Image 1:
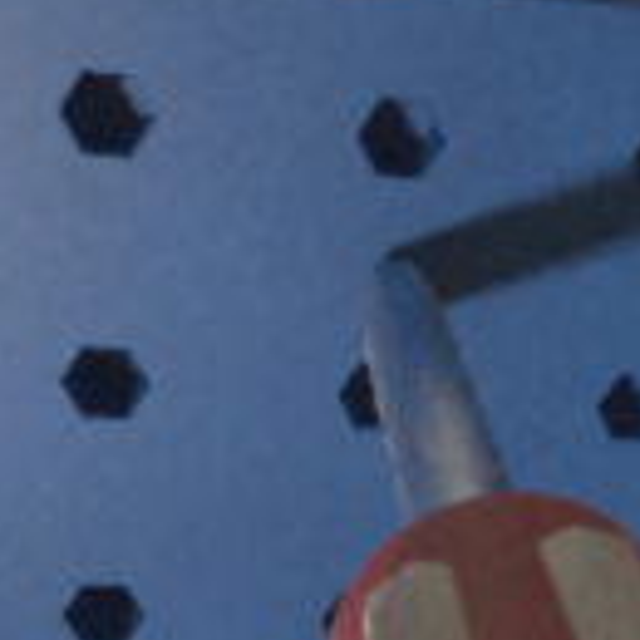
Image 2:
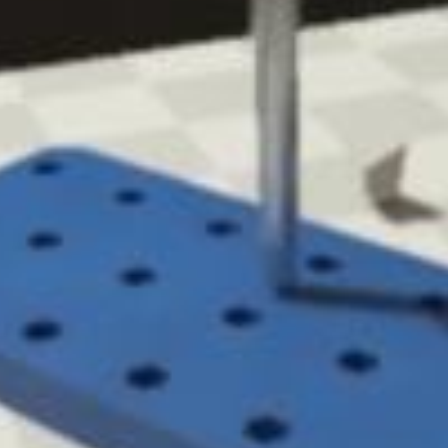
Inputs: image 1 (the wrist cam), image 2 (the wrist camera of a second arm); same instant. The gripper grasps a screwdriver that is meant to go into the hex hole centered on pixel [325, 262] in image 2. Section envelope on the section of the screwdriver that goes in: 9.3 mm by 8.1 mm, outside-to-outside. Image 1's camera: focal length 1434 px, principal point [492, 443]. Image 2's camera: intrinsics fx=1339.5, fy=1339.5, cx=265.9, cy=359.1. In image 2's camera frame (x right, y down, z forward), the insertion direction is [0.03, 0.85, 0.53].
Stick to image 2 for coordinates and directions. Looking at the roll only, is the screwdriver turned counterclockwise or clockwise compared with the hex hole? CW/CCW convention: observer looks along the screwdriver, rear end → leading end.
counterclockwise
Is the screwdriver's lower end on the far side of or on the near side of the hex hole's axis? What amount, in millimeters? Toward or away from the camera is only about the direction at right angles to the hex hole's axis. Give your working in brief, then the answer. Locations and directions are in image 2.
Image 2: leading end at [281, 278], hex hole at [325, 262]
Image 1: leading end at [394, 295], hex hole at [402, 138]
Let g be the gap along the axis, d the offset away from image 2's camera, and s the offset to the right in image 2
s ≈ -10.4 mm
In image 2 it looks -3.5 mm out along the axis: 0.88 g + 0.47 d + 0.01 s = -3.5
In image 1 it looks 15.5 mm out along the axis: 0.23 g - 0.97 d - 0.13 s = 15.5
Solving: g = 3.5 mm, d = -13.8 mm
Final answer: 13.8 mm to the near side
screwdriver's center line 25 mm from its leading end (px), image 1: [418, 373]
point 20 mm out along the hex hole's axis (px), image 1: [422, 180]
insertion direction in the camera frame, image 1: [-0.15, -0.40, 0.90]
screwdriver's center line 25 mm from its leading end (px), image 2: [279, 178]
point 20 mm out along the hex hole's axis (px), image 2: [324, 186]
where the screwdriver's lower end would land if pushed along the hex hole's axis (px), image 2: [281, 291]
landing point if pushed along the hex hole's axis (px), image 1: [391, 286]
